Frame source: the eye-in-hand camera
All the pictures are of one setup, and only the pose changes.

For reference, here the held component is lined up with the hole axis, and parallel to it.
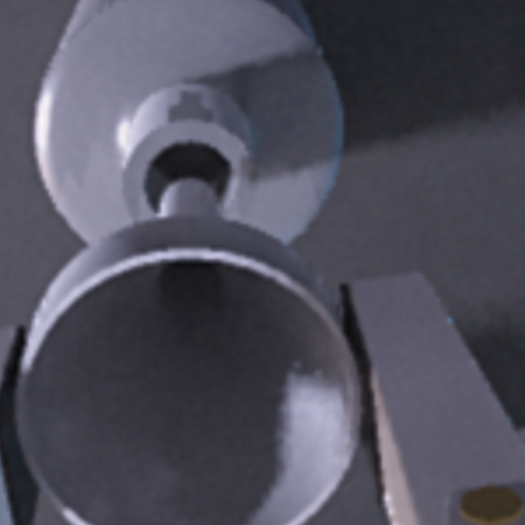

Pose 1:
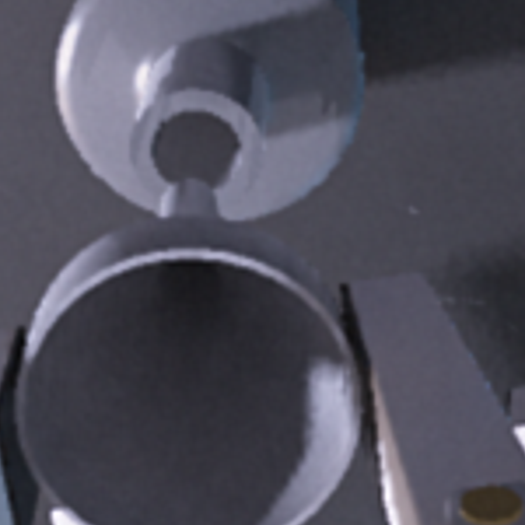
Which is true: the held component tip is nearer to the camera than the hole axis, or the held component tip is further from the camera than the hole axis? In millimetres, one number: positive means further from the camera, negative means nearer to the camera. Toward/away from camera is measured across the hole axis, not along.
2.8
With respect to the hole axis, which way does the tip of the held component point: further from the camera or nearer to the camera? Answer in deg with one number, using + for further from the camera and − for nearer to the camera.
9
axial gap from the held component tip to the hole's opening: 12.4 mm

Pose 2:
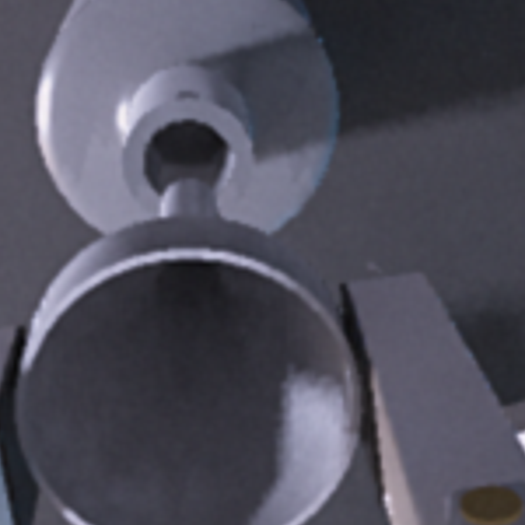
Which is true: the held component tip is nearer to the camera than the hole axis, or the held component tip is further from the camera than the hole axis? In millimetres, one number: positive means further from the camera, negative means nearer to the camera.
1.9
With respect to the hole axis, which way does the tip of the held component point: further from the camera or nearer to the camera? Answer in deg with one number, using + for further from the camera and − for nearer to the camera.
0
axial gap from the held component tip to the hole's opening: 14.9 mm

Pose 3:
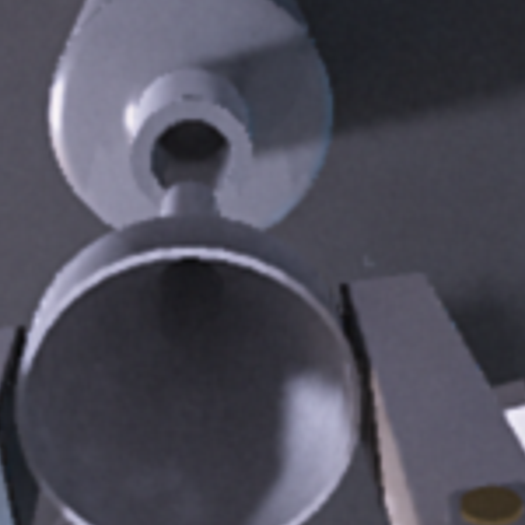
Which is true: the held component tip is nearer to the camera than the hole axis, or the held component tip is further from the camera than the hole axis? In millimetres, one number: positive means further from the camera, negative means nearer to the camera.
-1.8
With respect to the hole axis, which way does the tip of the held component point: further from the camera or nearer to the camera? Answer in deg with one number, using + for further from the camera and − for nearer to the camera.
0
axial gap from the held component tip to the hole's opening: 29.7 mm

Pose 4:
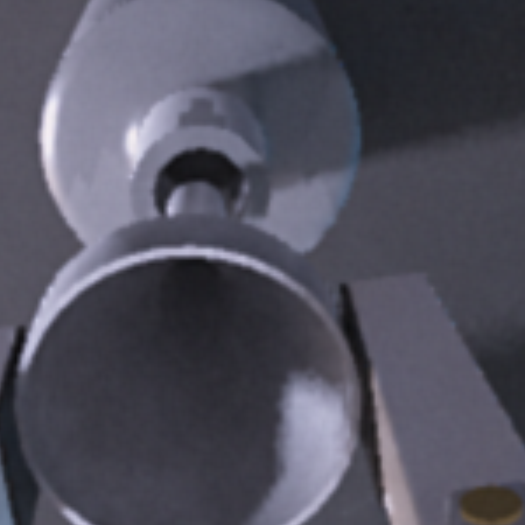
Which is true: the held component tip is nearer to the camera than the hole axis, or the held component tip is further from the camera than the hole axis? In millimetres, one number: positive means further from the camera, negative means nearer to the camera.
1.8
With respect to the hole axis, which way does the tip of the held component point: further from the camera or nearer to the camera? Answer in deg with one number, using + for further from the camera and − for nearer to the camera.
0
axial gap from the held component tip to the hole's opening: 1.6 mm

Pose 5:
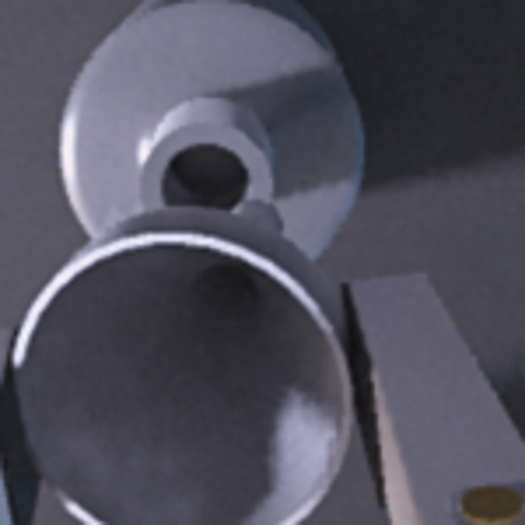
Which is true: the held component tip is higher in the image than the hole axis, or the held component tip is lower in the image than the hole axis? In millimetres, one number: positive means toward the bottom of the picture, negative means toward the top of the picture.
3.0
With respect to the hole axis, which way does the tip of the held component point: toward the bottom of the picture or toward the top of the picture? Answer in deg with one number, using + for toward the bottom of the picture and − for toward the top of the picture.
-1
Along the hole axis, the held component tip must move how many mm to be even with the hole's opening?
Can't tell exactly when looking along the axis: about 9 to 31 mm. A side view would settle it.
